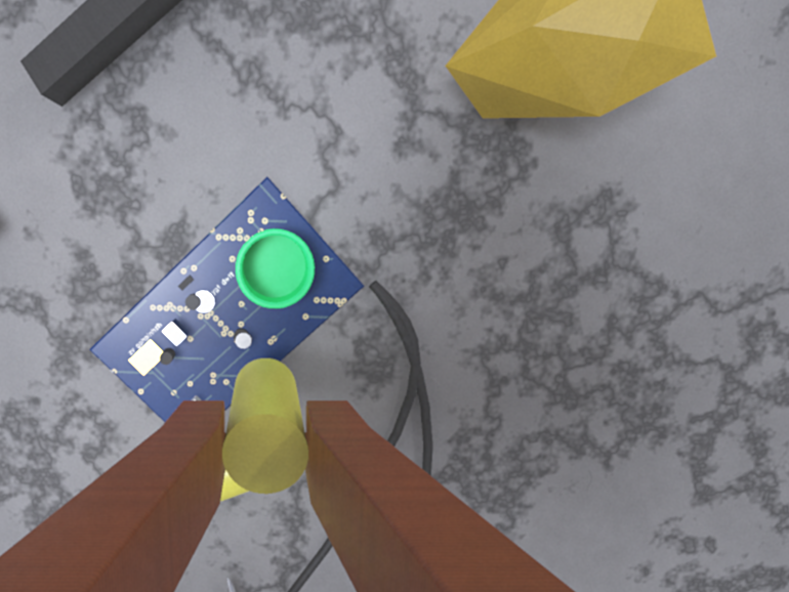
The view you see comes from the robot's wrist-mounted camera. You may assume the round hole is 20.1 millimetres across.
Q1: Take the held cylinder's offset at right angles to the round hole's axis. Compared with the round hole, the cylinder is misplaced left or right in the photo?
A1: Left
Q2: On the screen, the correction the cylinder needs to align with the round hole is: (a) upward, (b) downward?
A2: (a) upward
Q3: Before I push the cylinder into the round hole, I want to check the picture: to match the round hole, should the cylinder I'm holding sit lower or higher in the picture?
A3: higher
